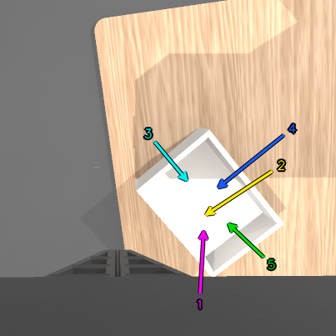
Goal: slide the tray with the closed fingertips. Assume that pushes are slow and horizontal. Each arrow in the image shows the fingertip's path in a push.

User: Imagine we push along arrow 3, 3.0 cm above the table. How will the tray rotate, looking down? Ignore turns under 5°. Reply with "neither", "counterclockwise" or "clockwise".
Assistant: neither
